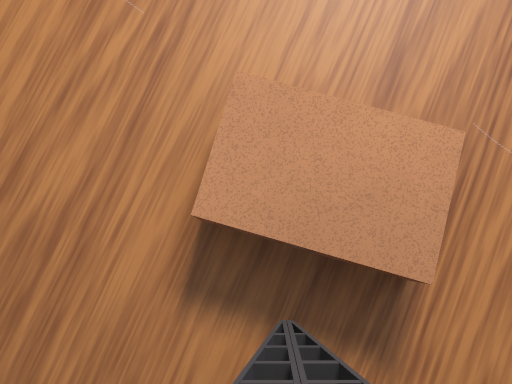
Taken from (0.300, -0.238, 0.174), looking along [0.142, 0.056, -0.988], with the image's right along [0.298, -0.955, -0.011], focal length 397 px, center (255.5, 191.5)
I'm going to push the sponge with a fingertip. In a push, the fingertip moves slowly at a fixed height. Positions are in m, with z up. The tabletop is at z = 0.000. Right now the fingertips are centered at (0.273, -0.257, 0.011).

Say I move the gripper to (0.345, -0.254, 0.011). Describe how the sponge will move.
It slides along with almost no turn.
